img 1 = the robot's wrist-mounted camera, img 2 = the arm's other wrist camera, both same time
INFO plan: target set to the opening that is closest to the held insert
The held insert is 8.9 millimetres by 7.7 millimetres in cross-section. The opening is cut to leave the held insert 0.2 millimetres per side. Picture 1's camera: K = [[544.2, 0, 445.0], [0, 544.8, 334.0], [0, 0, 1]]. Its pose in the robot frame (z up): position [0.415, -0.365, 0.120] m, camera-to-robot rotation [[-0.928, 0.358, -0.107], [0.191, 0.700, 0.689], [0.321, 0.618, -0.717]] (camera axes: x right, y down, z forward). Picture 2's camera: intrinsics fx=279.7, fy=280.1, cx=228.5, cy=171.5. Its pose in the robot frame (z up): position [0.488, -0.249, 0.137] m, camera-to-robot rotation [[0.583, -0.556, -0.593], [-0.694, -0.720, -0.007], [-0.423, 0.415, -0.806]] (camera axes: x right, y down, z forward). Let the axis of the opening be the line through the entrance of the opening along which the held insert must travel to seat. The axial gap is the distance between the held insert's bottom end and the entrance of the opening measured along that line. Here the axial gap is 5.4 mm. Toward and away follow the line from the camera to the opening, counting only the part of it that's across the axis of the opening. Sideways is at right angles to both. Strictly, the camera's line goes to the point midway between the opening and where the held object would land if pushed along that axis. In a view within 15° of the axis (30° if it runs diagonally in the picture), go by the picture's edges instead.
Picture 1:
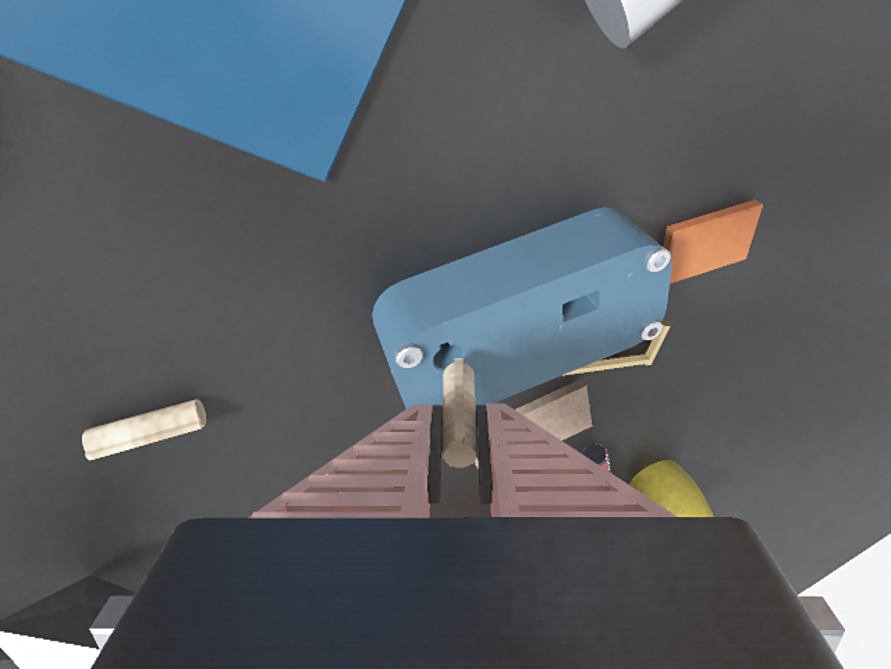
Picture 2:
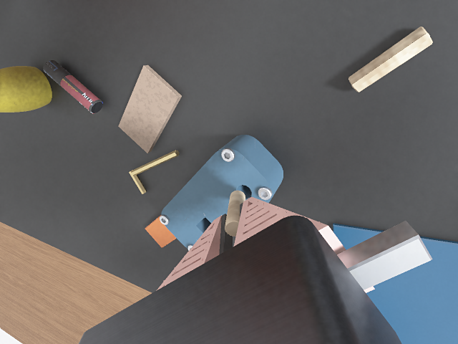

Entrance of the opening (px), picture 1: [448, 358]
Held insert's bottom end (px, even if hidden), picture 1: [458, 373]
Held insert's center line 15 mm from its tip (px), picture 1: [459, 412]
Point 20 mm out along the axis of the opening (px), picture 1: [476, 413]
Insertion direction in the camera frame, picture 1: [-0.32, -0.62, 0.72]
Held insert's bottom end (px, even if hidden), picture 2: [237, 196]
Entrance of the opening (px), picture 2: [243, 192]
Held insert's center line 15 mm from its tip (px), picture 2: [236, 211]
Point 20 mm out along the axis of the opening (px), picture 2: [227, 213]
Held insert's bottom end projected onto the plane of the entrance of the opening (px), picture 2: [241, 191]
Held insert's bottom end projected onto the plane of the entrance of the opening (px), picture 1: [451, 359]

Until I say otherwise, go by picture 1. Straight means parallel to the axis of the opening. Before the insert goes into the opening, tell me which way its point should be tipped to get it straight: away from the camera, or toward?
Toward

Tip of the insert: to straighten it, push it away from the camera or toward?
Toward

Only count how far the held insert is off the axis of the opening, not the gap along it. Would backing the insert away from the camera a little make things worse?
Yes

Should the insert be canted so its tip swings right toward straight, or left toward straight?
Left

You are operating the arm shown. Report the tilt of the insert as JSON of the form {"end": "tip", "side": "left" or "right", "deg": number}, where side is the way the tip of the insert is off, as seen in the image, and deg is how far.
{"end": "tip", "side": "right", "deg": 15}

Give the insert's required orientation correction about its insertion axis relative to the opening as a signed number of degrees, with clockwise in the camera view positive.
-12°
